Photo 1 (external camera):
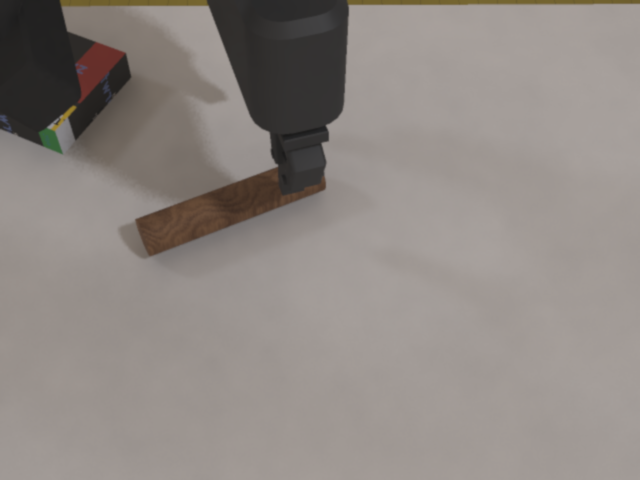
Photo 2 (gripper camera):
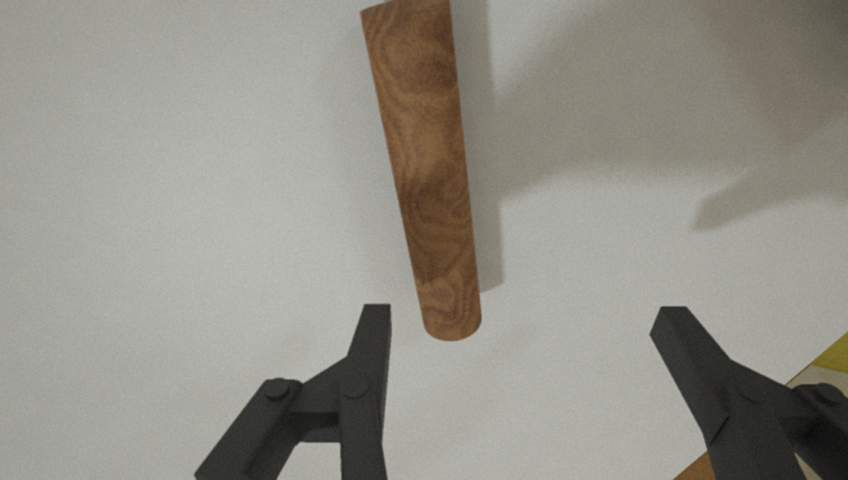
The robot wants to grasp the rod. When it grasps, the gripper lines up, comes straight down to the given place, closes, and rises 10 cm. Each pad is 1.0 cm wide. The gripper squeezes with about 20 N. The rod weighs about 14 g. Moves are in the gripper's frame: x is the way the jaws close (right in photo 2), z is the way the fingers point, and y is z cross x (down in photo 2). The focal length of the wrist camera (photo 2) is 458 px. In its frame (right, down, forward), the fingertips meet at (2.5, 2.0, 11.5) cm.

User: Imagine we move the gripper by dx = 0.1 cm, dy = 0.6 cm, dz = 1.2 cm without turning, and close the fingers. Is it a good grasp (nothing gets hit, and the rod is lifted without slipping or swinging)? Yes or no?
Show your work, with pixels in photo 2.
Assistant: Open fingertips: (398, 303) and (633, 305)
Their height above the table: 1.6 cm
Way in: clear.
The fingers overlap it by 0.2 cm from their tips.
They only catch its edge, so the first finger pushes it aside.
Answer: No

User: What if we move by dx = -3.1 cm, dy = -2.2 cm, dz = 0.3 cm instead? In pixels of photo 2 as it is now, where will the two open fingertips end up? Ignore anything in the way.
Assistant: (256, 236) and (543, 239)

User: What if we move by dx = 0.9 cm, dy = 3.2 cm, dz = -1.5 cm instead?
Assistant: (427, 448) and (677, 451)

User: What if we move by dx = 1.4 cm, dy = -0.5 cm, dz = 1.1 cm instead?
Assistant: (446, 275) and (695, 277)

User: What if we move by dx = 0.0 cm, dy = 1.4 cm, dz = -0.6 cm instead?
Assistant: (391, 373) and (648, 375)
